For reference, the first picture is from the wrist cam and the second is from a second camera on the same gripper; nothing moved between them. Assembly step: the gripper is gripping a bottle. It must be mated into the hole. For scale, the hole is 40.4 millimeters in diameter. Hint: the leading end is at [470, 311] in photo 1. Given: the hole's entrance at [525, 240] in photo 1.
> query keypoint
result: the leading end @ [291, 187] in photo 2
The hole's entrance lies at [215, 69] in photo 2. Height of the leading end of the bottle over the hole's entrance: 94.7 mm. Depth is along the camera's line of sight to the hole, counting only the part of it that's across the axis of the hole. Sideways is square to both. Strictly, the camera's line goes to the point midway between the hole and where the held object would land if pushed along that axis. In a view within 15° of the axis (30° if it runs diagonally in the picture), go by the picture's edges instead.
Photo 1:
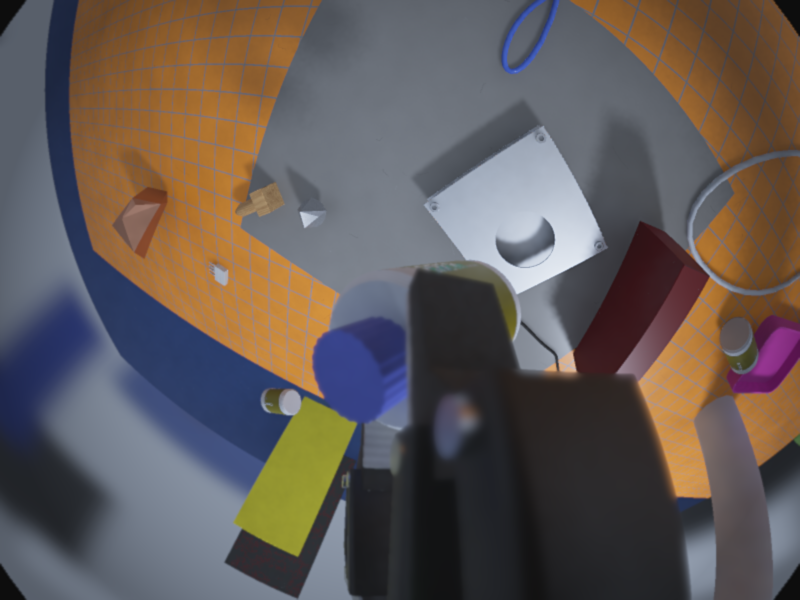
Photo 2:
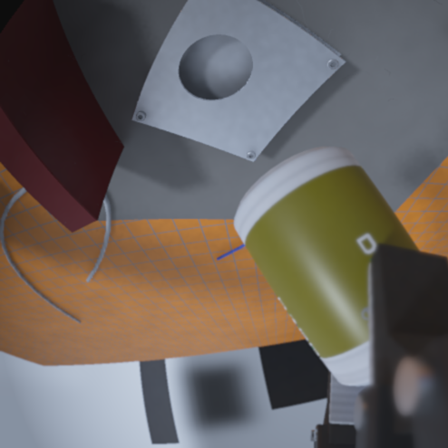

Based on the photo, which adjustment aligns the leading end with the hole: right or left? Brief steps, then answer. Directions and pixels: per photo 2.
Leading end at [291, 187], hole at [215, 69]
Gap along the axis ≈ 94.7 mm
Pushed straight in, it lands at [275, 64]
Its miss has a component of 59.3 px right
Scale that way ≈ 1.87 px/mm
Offset = 59.3 / 1.87 = 31.7 mm
So: Left
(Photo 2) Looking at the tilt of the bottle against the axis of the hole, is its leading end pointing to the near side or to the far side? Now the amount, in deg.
13 degrees to the near side
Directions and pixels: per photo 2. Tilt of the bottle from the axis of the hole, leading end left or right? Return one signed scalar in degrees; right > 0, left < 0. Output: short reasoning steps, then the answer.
Leading end at [291, 187]
30 mm back along its center line: [350, 276]
If it were straight, that would be at [309, 285]
The difference has a component of 50.5 px right
At about 3.8 px/mm, that's 50.5 / 3.8 = 13.3 mm
Its tail end leans asin(13.3 / 30) = 26° that way, so its leading end points left
So: -26
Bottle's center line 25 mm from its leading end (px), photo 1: [441, 328]
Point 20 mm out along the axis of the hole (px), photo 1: [528, 254]
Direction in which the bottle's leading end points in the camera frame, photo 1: [0.56, -0.16, 0.81]
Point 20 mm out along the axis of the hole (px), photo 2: [209, 84]
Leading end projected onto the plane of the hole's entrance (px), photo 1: [480, 222]
